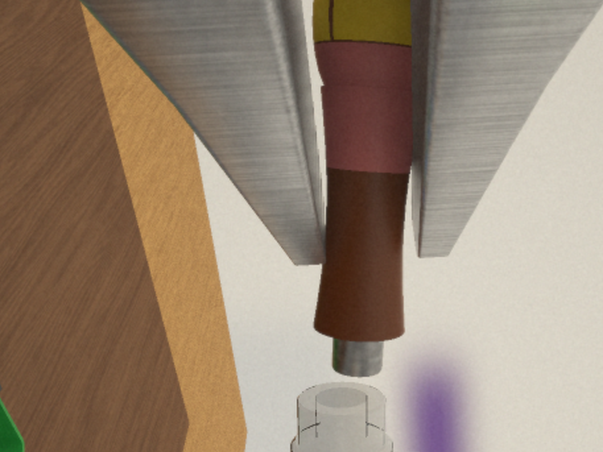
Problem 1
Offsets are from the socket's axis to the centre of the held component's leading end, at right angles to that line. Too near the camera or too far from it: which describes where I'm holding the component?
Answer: Too near the camera.
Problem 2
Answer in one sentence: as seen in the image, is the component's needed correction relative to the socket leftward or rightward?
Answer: Its needed correction is leftward.
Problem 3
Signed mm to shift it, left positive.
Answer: 2.8 mm
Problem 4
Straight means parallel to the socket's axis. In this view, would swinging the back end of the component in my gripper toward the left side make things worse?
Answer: No
